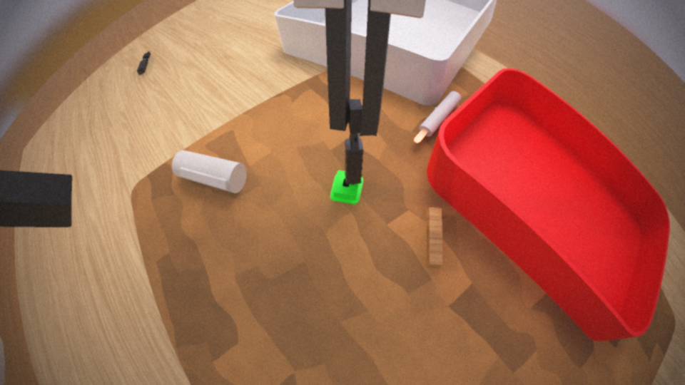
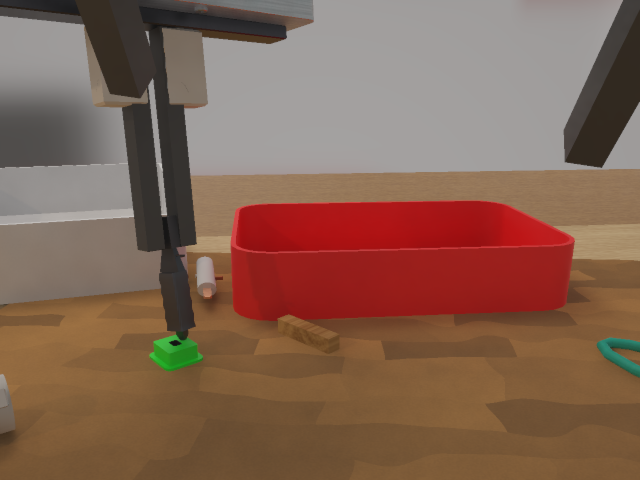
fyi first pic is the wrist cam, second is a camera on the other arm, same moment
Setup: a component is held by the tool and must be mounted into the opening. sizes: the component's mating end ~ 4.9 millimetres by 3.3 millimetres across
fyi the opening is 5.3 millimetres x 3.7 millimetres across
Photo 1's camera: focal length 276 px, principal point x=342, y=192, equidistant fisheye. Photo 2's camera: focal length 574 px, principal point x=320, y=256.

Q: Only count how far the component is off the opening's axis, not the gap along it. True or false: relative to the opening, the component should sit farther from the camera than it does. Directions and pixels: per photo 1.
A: True
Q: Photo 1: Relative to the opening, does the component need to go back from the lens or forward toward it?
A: Back from the lens, 1 mm.
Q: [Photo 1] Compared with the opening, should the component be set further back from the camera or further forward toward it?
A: Further back
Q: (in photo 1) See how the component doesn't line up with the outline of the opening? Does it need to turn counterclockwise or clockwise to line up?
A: clockwise
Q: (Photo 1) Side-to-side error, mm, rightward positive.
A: 4 mm
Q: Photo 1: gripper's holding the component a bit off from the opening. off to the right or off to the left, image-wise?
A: to the right
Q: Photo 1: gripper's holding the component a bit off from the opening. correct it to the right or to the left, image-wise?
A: to the left
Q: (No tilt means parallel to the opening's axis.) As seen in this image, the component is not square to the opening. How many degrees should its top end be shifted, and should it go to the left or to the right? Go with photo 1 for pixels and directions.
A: 4 degrees, to the left
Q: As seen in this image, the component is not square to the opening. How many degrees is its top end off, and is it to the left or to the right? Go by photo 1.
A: 4 degrees, to the right
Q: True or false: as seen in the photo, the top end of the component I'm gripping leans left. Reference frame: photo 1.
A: False
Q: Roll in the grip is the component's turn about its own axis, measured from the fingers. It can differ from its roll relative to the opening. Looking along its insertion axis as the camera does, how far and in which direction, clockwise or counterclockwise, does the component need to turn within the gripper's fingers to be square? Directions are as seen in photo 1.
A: It needs to turn 17° clockwise in the fingers.
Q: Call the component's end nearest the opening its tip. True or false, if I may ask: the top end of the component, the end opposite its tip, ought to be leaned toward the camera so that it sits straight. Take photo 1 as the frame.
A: True
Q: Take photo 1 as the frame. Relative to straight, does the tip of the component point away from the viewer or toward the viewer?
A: toward
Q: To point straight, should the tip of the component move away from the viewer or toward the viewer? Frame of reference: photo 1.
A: away
